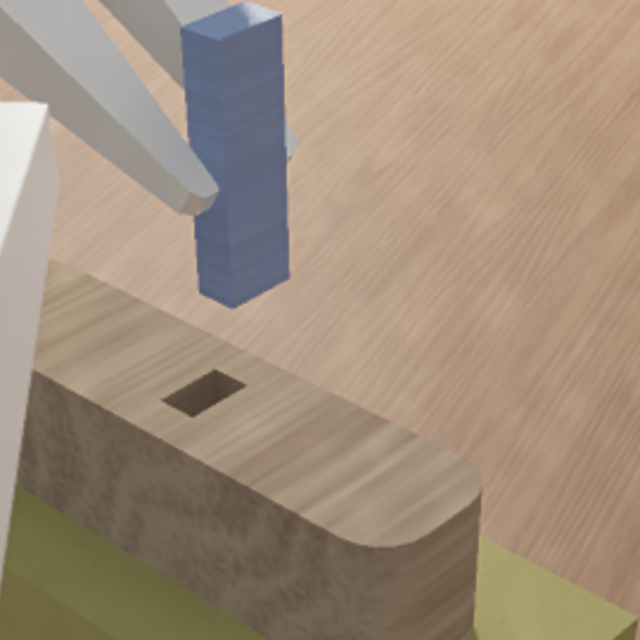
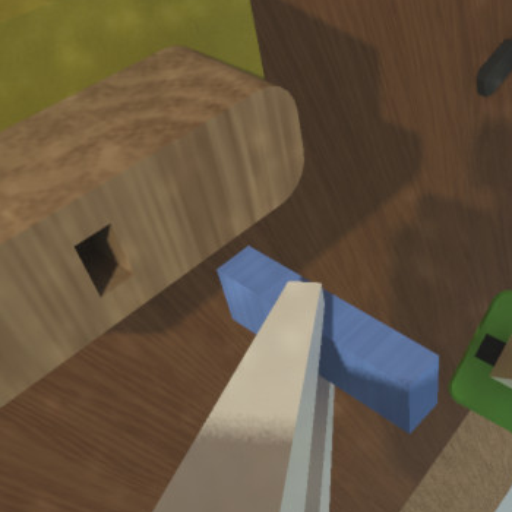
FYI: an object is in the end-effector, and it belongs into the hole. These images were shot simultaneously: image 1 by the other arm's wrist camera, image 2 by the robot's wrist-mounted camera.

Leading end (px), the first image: (244, 286)
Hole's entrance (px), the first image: (204, 392)
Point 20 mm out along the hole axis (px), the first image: (195, 275)
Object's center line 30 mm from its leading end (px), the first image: (234, 78)
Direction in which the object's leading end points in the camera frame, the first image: [0.03, 0.76, 0.65]
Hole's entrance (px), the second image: (105, 261)
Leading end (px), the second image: (240, 283)
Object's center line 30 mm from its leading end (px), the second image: (382, 370)
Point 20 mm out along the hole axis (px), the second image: (183, 313)
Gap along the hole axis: 22.2 mm
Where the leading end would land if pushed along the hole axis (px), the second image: (154, 230)
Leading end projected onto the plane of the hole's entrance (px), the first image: (251, 418)
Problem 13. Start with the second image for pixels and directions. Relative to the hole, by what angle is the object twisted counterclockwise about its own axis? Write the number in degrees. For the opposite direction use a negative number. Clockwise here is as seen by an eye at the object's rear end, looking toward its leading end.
0
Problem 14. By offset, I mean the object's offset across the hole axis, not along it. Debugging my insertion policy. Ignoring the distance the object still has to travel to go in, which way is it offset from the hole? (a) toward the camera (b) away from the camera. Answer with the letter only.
b
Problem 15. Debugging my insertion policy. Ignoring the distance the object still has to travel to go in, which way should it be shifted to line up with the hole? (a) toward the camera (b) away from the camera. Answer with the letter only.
a
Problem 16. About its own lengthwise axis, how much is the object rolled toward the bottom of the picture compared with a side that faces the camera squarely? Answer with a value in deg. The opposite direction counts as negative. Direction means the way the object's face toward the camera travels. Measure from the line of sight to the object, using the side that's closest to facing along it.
-30
